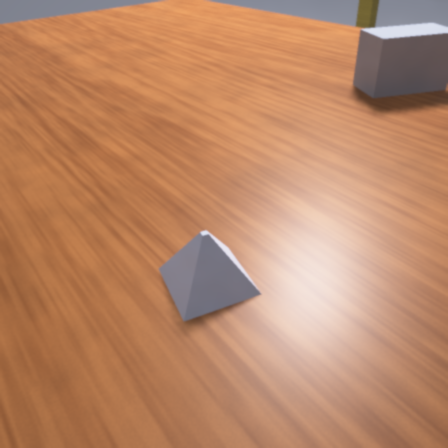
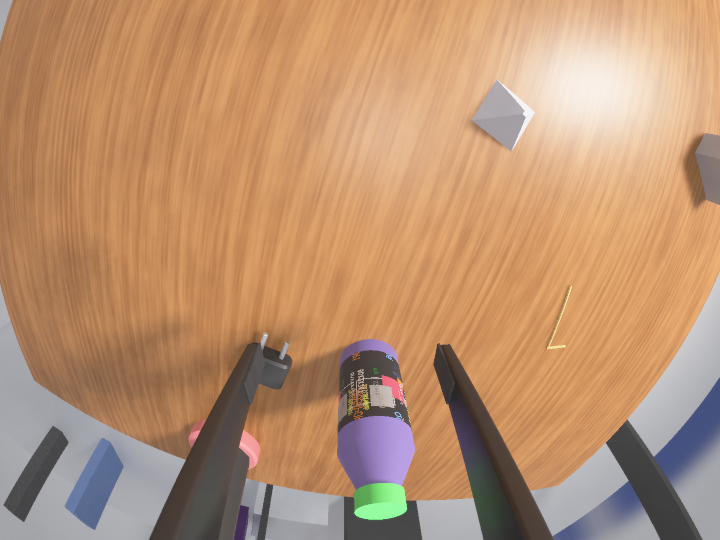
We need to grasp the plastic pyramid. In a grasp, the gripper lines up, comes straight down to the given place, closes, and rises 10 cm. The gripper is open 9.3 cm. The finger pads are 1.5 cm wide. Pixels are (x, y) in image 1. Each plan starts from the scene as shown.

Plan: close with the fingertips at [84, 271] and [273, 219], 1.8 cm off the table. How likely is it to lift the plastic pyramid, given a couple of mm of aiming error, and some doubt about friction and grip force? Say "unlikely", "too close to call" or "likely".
too close to call

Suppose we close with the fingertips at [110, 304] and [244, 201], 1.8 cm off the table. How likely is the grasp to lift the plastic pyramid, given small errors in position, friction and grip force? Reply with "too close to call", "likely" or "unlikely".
unlikely
